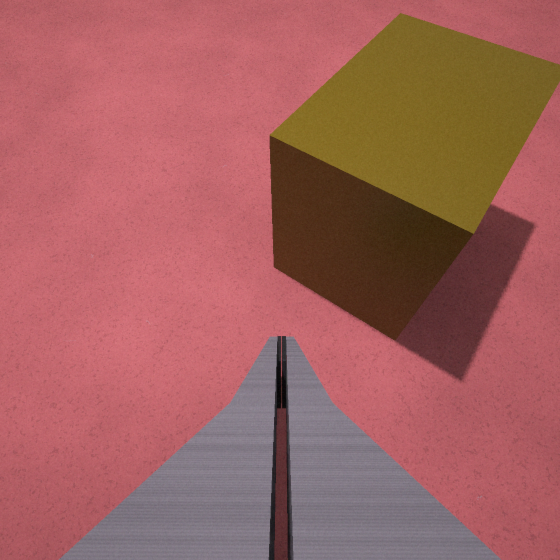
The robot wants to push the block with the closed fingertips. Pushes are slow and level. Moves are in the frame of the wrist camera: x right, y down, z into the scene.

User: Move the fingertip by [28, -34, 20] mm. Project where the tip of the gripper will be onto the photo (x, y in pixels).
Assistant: [355, 258]

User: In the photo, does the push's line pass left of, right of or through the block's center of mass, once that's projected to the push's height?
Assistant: Through it

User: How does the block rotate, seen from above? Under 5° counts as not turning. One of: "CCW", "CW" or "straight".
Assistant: straight

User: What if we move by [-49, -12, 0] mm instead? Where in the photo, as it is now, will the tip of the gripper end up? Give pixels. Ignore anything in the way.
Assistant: [132, 321]
